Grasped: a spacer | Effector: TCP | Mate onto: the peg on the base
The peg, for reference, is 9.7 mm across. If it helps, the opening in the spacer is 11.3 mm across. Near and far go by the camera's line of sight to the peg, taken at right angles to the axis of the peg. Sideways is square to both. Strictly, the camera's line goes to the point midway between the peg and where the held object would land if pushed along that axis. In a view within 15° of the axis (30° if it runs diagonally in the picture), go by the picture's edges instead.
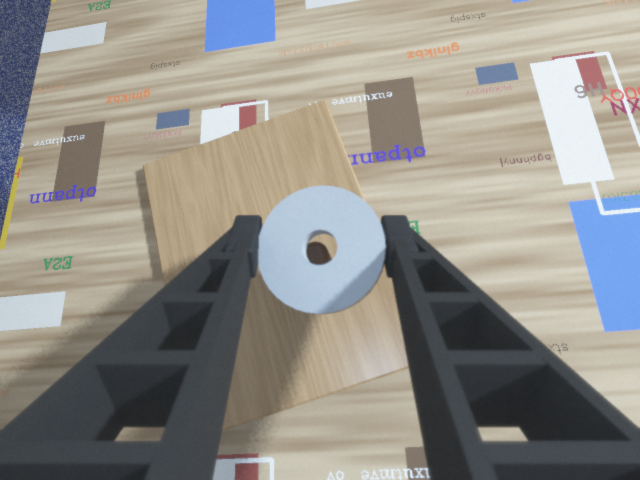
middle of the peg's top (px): [313, 253]
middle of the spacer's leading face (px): [322, 251]
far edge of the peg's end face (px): [310, 246]
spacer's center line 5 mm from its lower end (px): [320, 247]
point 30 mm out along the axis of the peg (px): [296, 221]
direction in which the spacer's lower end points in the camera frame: [0.18, 0.23, 0.96]
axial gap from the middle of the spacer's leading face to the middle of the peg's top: 5.5 mm
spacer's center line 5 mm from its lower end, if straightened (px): [320, 246]
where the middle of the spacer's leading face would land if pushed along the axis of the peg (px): [325, 255]

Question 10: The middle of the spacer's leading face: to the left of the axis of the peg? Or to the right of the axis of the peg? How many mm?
3.0 mm right

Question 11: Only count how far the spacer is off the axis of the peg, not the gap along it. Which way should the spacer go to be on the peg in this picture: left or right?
left

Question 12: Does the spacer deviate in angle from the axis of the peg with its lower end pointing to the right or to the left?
right

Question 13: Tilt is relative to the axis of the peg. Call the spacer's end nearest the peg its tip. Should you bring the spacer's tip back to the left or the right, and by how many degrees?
The left, 4.7°

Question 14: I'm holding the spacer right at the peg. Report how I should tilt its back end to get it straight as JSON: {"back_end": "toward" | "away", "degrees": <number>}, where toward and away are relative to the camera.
{"back_end": "away", "degrees": 3.8}
